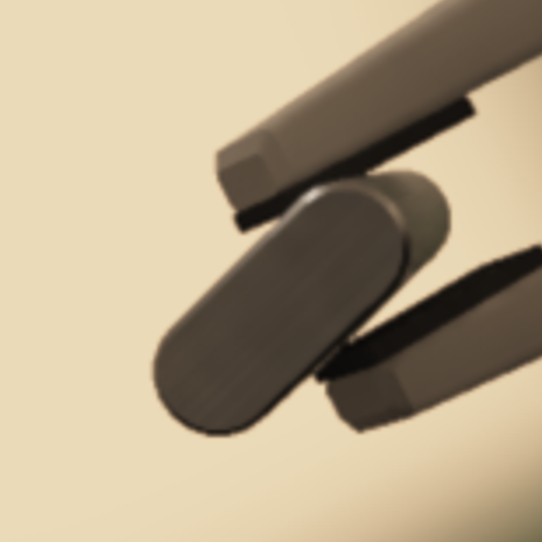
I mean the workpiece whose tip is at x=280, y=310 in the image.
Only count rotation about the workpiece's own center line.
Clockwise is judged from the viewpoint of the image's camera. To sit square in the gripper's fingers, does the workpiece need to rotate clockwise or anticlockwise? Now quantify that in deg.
18° clockwise
